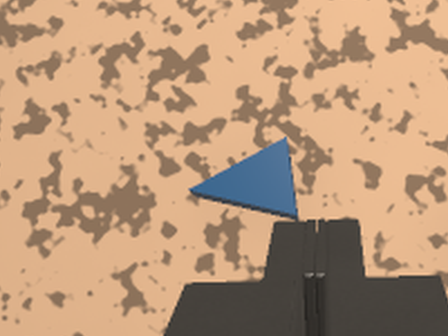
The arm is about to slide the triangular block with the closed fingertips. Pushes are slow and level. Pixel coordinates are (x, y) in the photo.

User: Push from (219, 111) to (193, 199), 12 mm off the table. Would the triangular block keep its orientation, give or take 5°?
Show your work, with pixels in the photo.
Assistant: In the photo, it goes mostly down.
The center of mass is at (259, 184).
The push's line passes left of the center of mass.
Pushing down, left of the center of mass, turns it counterclockwise.
Answer: No.
